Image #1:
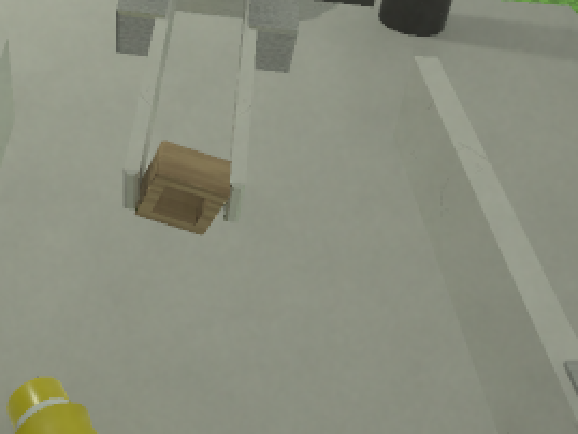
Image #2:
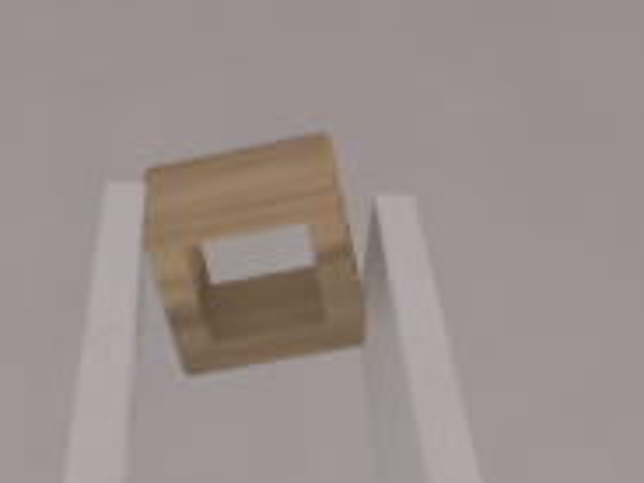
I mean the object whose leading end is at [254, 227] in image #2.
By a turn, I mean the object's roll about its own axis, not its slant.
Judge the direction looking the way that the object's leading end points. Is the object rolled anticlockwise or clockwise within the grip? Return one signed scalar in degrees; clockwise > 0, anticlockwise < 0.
-16.1
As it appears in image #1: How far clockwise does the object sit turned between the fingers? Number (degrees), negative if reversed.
16.1
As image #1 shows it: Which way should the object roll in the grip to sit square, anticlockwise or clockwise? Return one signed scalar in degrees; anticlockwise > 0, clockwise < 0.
16.1
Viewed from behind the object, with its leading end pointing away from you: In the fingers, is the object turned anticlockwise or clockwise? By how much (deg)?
anticlockwise, 16.1°
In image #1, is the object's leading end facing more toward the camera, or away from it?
toward
